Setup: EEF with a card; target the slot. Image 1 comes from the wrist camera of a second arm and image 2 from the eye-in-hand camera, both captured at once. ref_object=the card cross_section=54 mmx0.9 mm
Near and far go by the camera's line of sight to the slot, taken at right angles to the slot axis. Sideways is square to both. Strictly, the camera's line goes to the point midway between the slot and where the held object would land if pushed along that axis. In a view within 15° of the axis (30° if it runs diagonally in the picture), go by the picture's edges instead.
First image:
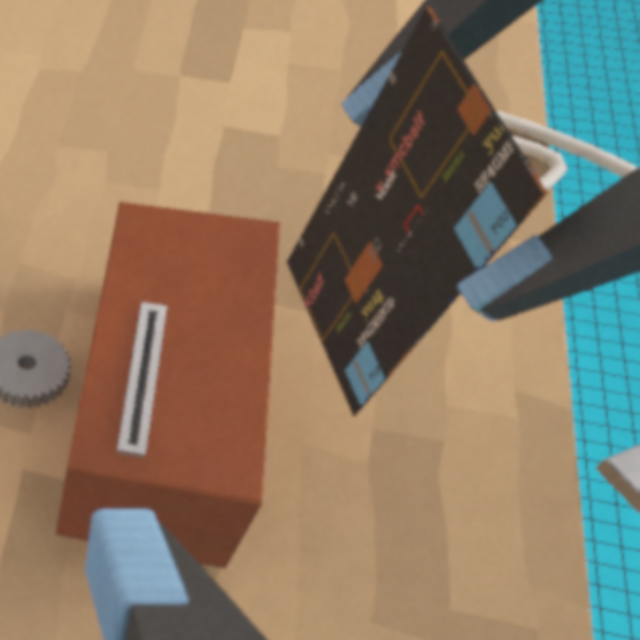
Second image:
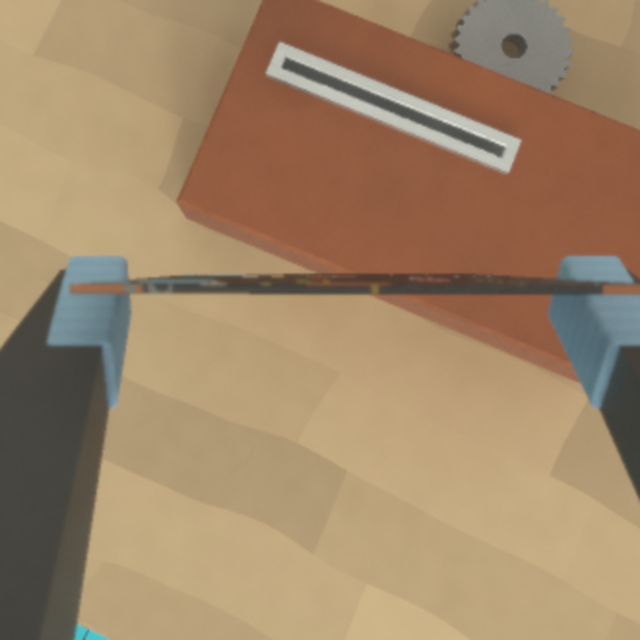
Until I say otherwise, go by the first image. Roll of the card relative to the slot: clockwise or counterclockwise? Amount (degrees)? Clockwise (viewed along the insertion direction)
22.7° counterclockwise
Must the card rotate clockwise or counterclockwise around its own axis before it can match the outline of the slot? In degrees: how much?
22.7° clockwise
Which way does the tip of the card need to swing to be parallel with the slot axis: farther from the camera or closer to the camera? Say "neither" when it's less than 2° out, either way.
closer
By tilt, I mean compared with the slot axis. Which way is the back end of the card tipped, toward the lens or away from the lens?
Toward the lens
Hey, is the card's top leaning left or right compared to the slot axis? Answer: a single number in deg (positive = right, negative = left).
4.3
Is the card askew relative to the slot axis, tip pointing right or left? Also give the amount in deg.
4.3° left
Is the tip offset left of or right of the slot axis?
right
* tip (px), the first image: [319, 335]
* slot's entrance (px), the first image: [143, 374]
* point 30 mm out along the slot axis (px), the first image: [159, 314]
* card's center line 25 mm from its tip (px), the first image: [355, 281]
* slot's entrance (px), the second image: [393, 106]
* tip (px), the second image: [331, 276]
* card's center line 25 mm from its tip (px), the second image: [336, 278]
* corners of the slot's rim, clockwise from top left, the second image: [285, 56], [506, 146], [501, 157], [281, 67]
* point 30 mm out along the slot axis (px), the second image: [421, 74]
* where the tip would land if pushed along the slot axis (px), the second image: [315, 278]
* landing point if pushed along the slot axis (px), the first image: [285, 401]
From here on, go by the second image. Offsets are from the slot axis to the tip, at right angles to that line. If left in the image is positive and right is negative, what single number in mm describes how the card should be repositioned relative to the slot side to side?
-18.8 mm
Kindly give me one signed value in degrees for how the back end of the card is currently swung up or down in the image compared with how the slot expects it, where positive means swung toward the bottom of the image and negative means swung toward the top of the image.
+1.7°
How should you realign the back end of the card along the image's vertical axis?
Tilt it up
